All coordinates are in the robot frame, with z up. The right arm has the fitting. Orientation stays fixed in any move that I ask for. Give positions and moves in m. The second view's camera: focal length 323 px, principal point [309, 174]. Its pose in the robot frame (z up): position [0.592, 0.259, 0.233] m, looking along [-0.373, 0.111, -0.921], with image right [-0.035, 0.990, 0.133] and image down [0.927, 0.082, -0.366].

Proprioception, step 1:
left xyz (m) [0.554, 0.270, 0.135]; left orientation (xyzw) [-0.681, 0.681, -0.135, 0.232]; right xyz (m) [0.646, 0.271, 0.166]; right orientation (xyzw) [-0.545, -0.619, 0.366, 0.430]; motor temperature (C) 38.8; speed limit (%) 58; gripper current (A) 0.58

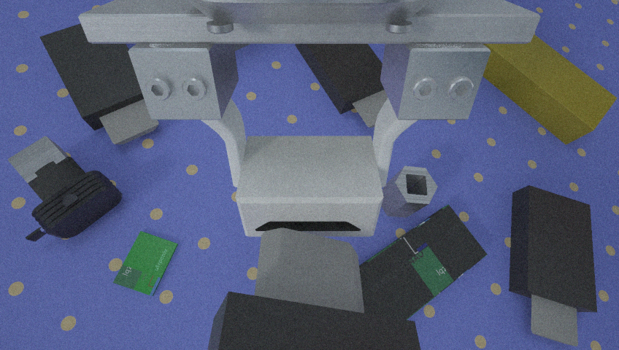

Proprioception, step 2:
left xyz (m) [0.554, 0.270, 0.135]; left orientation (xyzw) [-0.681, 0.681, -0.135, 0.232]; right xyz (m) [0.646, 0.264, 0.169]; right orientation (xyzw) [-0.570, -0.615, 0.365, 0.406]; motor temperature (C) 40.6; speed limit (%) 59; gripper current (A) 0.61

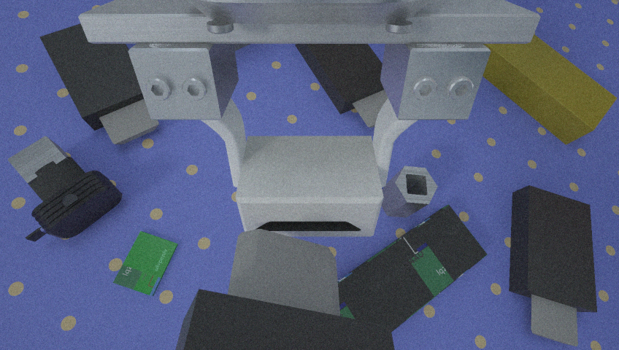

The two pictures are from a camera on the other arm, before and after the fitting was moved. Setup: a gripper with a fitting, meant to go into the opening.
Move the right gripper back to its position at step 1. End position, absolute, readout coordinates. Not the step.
[0.646, 0.271, 0.166]
